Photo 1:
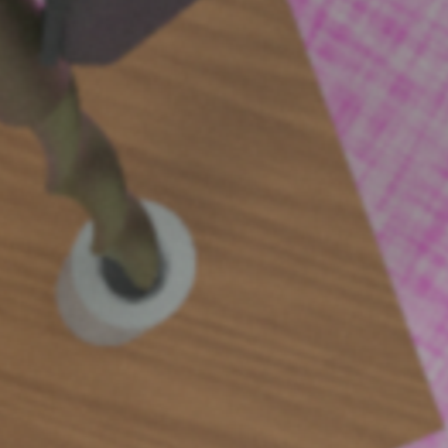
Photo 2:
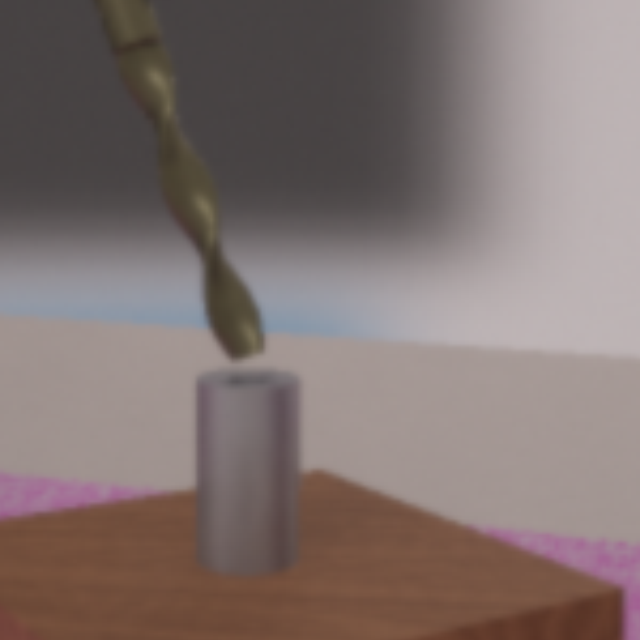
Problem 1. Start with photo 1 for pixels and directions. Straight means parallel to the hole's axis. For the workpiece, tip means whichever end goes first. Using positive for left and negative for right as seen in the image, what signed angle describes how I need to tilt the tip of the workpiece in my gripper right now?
19°

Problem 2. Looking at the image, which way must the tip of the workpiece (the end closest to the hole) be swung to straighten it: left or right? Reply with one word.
left

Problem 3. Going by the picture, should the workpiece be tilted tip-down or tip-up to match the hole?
tip-up

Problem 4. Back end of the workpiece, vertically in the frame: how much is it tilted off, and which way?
9°, up
